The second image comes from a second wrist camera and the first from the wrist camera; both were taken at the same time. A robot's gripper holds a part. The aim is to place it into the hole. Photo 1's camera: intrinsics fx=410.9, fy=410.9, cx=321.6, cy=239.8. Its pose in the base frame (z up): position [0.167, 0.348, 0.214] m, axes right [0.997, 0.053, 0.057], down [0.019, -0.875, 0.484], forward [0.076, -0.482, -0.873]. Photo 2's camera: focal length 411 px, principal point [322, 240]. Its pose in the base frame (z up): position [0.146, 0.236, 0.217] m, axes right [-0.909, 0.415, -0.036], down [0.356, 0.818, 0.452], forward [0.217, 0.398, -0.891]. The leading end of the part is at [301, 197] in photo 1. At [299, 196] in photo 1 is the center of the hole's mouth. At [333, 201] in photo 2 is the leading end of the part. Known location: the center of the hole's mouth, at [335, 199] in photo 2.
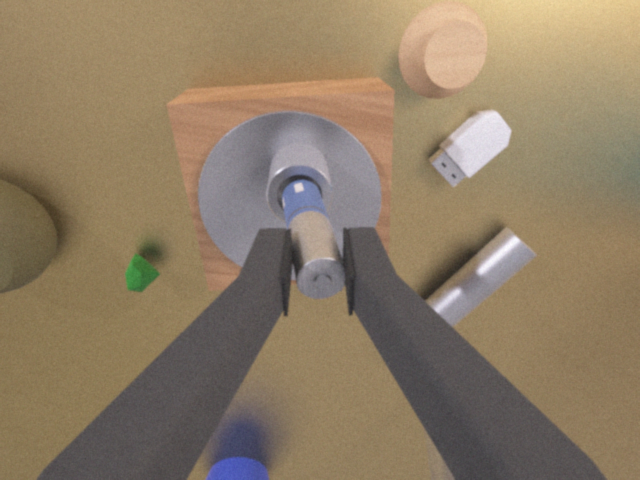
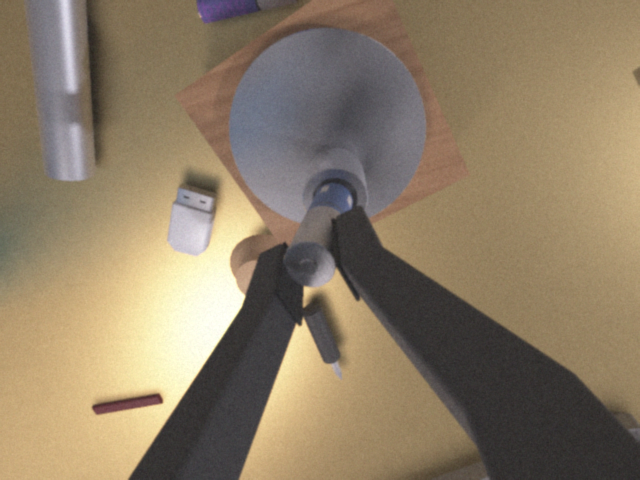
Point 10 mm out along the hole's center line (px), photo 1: [299, 207]
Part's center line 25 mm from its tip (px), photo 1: [310, 232]
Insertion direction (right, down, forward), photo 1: [-0.06, -0.48, 0.87]
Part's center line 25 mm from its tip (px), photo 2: [323, 227]
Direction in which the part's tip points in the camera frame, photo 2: [0.16, -0.43, 0.89]
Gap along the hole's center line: 0.9 mm
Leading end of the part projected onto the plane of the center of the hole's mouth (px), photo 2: [333, 200]
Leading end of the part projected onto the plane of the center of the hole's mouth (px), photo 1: [301, 196]
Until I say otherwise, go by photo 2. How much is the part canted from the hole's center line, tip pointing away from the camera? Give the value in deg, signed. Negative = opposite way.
0.9
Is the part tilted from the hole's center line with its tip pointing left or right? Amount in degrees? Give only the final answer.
7.0° right
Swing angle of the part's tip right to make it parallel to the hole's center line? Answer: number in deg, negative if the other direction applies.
-7.0
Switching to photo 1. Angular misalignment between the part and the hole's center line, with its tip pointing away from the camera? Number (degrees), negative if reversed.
-4.1
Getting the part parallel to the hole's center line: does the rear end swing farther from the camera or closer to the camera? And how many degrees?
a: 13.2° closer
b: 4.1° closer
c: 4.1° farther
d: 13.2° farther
b
